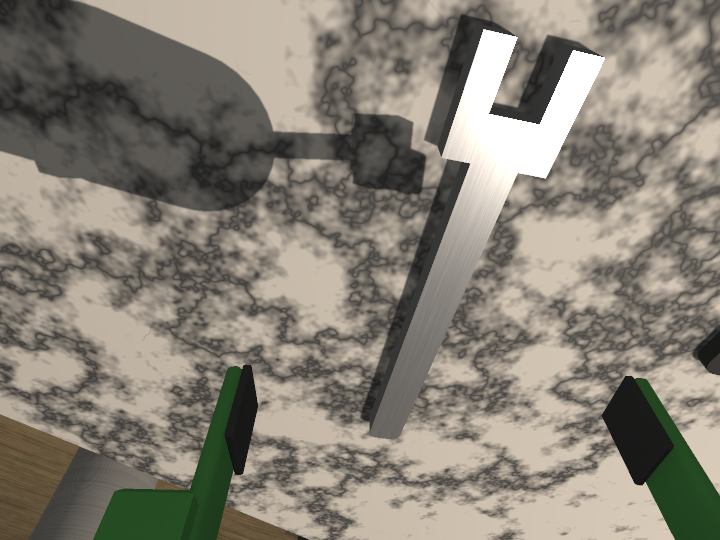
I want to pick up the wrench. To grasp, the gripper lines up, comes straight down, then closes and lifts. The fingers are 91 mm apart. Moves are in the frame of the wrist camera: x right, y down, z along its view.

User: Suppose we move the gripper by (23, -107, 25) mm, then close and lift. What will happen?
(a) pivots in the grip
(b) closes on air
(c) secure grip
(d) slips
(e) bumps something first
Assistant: a

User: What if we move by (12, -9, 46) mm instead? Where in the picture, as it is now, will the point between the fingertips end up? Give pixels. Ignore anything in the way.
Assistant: (446, 330)

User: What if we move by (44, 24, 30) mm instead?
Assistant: (557, 439)

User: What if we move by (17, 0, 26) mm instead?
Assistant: (474, 367)

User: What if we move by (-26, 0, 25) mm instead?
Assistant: (337, 369)

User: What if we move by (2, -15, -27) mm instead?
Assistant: (469, 351)

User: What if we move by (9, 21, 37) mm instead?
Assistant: (444, 424)

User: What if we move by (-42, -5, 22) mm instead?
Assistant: (284, 352)

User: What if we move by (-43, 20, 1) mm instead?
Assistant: (265, 465)
